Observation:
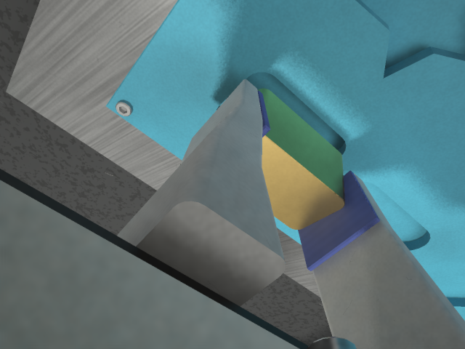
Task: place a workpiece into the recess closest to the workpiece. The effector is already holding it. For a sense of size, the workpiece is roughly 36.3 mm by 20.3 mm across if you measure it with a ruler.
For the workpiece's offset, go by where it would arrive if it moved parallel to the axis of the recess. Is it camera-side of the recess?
Yes.
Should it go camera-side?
No.
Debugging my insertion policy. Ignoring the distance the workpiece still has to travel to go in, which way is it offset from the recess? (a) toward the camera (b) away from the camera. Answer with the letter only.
a
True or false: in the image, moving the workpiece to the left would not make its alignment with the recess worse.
True
